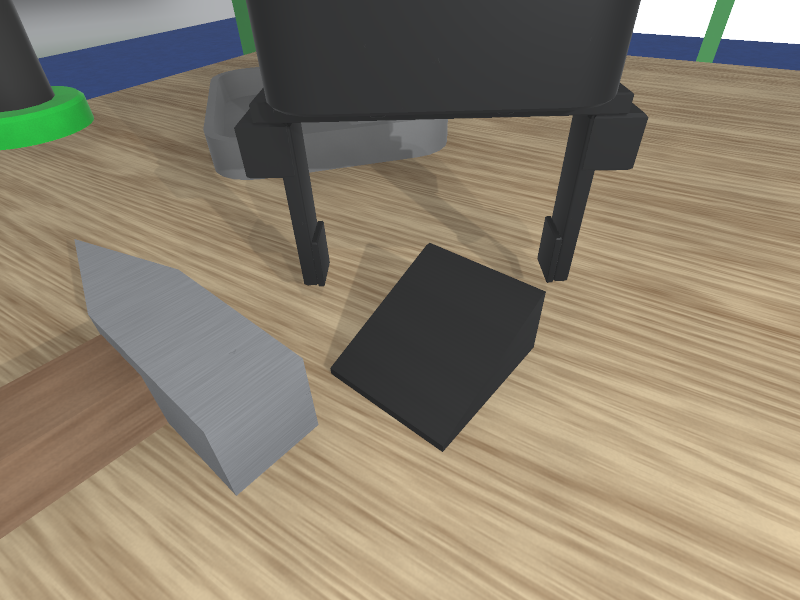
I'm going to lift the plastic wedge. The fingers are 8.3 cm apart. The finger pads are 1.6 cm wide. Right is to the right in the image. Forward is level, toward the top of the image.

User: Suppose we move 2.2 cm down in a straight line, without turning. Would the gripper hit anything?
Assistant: Yes
